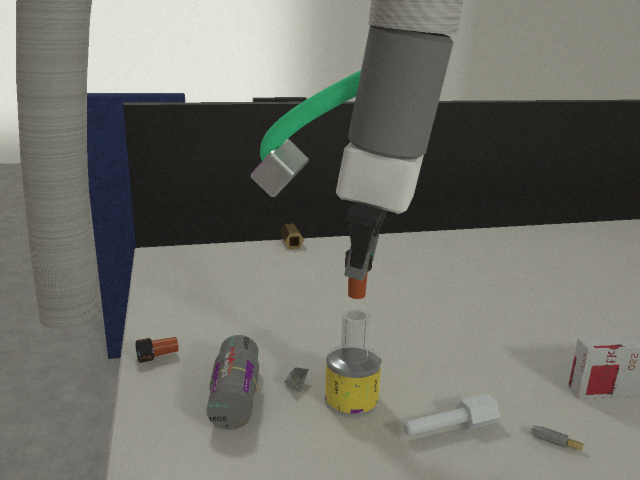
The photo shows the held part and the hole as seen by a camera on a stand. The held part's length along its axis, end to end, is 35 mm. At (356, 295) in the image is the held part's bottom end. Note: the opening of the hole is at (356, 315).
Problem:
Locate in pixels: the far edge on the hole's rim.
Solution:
(356, 310)
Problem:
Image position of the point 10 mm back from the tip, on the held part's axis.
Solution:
(357, 282)
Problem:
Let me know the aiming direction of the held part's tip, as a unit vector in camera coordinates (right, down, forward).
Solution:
[-0.03, 0.93, 0.37]
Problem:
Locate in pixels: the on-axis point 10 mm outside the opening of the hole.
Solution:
(356, 303)
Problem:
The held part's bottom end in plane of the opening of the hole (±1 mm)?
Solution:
No
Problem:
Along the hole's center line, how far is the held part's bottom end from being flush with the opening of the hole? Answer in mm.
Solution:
17 mm
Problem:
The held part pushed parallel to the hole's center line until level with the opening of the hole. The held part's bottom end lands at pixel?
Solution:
(355, 315)
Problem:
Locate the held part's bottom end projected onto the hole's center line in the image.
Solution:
(357, 295)
